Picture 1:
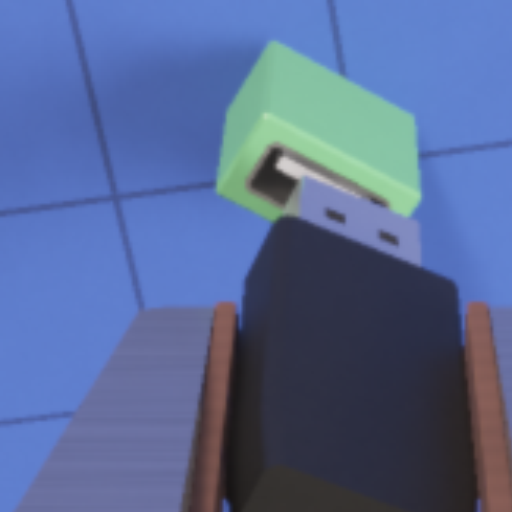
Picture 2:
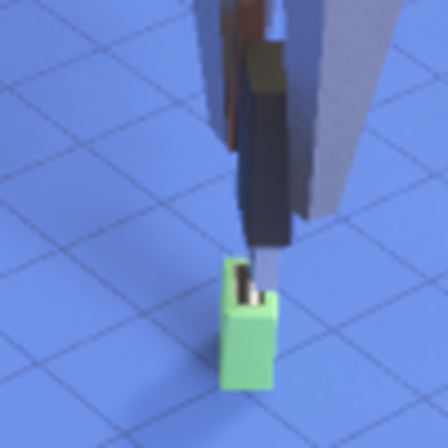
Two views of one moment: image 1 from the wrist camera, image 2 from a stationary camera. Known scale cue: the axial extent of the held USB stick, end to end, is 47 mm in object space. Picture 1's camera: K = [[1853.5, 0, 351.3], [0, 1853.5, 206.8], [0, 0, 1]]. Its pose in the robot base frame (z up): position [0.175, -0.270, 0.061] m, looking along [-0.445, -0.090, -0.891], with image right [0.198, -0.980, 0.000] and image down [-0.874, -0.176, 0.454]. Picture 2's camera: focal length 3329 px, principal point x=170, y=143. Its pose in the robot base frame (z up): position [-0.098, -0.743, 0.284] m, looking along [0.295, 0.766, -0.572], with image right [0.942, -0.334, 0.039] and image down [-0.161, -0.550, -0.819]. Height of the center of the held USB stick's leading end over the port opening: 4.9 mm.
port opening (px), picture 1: x=318, y=195
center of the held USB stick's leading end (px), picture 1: x=351, y=216
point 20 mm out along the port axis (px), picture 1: x=314, y=300
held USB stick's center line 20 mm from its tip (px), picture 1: x=351, y=332
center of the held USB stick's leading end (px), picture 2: x=261, y=272
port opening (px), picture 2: x=249, y=285
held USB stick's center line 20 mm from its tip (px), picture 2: x=264, y=186
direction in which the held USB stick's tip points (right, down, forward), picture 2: [-0.01, 0.81, 0.59]
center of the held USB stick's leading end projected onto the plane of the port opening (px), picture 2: x=260, y=293
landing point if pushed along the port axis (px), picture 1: x=351, y=192
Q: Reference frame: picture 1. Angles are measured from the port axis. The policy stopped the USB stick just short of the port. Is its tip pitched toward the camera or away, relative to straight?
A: Its tip is pitched toward the camera.
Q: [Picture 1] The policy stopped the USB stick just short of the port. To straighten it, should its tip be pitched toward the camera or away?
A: Its tip should be pitched away from the camera.
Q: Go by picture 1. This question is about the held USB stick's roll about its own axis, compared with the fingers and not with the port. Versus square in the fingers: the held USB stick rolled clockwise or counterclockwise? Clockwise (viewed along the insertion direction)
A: clockwise
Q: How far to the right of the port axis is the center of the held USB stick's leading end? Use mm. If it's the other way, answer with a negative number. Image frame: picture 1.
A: 3.1
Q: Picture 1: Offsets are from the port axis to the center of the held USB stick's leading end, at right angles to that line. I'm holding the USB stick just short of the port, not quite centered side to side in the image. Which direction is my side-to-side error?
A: Rightward.
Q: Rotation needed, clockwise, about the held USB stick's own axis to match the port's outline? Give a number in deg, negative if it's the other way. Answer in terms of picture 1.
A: 5
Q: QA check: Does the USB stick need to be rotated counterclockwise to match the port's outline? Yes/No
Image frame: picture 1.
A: No
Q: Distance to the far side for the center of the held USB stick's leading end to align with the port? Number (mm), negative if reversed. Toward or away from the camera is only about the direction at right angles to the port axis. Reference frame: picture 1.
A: 0.4
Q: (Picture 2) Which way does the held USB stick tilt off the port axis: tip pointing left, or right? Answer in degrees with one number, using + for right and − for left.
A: 1
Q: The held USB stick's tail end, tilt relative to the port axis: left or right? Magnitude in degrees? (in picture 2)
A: 1 degree left
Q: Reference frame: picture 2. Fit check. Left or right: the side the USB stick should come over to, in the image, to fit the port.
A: Left
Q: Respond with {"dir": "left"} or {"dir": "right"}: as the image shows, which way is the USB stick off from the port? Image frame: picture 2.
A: {"dir": "right"}
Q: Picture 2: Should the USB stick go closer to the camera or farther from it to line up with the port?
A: Farther
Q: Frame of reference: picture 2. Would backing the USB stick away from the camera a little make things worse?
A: No
